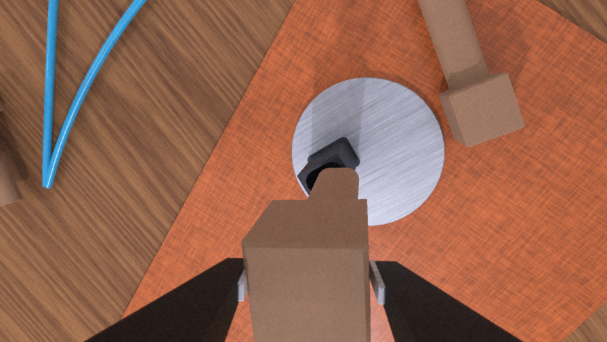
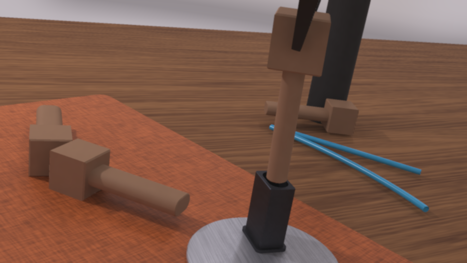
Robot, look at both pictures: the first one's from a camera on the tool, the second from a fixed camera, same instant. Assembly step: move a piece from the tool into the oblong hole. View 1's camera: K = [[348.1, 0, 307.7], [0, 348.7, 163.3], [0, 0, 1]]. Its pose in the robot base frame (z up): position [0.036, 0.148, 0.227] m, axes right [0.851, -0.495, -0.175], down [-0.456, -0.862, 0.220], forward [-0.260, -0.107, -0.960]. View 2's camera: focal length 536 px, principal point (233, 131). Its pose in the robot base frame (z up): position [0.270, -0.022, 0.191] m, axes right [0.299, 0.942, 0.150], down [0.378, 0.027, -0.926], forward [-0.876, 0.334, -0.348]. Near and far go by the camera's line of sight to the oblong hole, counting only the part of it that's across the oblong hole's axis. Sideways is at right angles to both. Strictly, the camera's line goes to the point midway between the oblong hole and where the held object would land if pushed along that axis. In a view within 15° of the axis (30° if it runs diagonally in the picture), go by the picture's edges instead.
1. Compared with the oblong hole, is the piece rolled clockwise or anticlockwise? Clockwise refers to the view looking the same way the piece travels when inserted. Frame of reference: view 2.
Clockwise
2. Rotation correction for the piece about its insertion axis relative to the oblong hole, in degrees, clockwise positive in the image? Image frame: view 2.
-28
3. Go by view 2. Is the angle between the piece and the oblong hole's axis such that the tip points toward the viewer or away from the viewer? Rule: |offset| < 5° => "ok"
ok
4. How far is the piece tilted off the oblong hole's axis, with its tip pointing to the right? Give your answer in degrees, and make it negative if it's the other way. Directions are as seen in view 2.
2
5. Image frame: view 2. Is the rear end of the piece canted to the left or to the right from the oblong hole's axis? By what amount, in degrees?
Left, 2°
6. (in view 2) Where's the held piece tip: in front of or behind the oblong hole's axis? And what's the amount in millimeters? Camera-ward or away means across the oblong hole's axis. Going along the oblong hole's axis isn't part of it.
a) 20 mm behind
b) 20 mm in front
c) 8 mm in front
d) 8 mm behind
c
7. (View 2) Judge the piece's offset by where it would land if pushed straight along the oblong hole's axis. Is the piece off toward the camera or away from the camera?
toward the camera
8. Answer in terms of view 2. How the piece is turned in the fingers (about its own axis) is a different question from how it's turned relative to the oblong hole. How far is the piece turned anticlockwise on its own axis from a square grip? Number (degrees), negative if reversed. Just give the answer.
5
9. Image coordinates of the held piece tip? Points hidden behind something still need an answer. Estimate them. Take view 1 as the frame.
(338, 179)
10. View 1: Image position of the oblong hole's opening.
(324, 178)
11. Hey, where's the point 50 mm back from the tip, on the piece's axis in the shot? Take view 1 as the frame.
(328, 218)
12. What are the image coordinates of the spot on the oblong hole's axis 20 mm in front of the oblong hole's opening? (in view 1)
(319, 188)
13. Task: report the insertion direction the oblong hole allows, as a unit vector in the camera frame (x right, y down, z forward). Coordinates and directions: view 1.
[0.18, -0.22, 0.96]
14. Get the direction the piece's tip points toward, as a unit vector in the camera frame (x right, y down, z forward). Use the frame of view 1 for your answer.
[0.16, -0.25, 0.96]
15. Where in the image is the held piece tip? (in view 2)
(277, 175)
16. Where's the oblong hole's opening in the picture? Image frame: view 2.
(275, 179)
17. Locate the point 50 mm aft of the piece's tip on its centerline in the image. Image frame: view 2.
(289, 99)
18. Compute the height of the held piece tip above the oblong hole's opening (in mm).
6 mm
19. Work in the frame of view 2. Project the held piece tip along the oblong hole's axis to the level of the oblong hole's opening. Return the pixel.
(275, 184)
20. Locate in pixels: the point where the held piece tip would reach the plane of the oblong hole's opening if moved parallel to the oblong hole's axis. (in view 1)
(339, 176)
